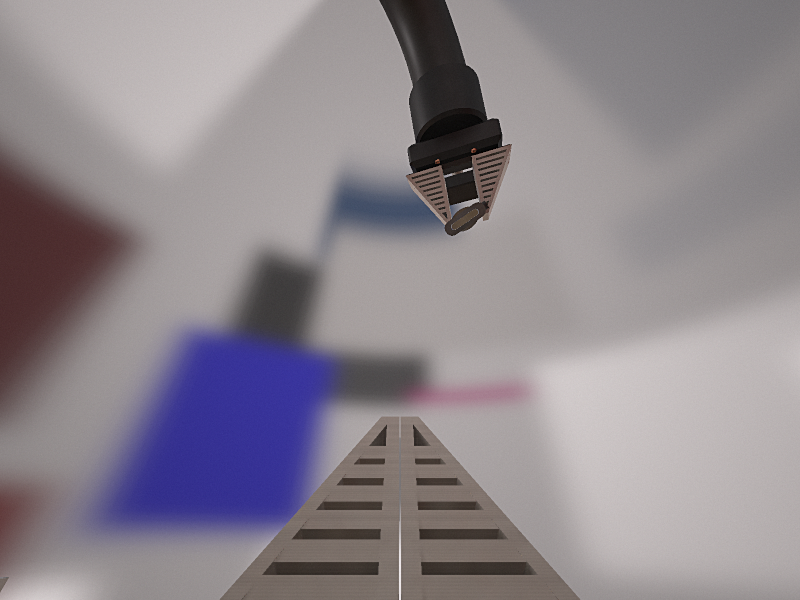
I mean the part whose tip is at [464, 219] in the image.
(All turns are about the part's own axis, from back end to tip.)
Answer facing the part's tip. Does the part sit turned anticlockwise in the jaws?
Yes
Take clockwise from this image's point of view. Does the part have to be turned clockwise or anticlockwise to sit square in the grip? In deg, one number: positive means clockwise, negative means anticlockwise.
21.4
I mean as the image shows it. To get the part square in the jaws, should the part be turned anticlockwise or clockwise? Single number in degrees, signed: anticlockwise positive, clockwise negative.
-21.4
